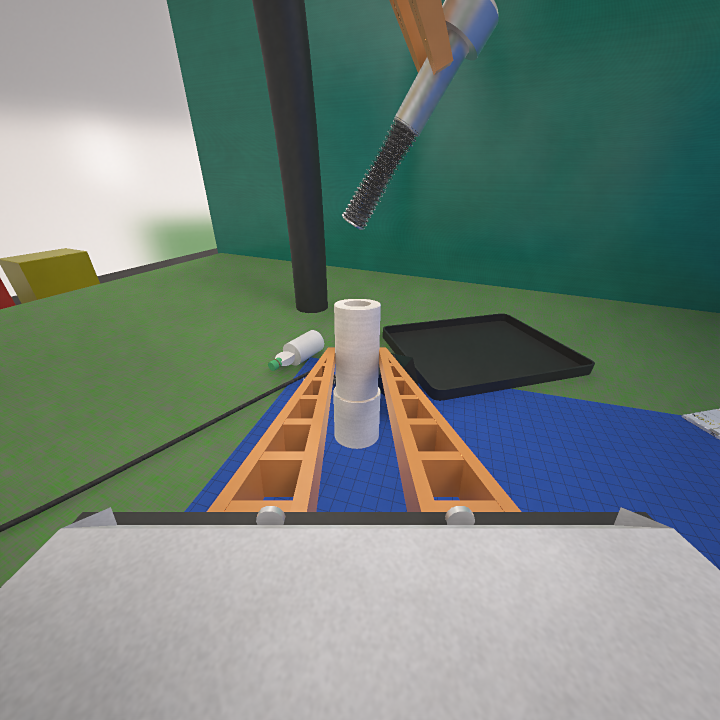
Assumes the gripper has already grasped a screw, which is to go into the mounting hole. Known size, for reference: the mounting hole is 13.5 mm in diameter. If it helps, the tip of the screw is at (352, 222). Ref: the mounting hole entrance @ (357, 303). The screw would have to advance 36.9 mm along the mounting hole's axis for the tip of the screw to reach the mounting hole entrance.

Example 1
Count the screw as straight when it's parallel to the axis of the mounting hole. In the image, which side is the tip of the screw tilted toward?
Left
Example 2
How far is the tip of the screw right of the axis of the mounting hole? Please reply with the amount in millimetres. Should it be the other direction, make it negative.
-2.3
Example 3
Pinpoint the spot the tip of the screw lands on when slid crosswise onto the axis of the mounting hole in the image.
(357, 222)
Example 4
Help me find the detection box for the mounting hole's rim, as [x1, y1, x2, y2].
[343, 300, 370, 306]
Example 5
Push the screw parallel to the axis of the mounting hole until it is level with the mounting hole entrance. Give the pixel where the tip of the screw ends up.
(352, 303)
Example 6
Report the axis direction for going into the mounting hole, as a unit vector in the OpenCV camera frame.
[0.00, 0.92, 0.39]
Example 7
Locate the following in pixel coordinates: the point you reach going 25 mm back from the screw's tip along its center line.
(383, 167)
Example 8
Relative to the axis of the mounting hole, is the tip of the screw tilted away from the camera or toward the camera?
away
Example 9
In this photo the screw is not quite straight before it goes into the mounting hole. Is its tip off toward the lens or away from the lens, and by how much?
Away from the lens, 12°
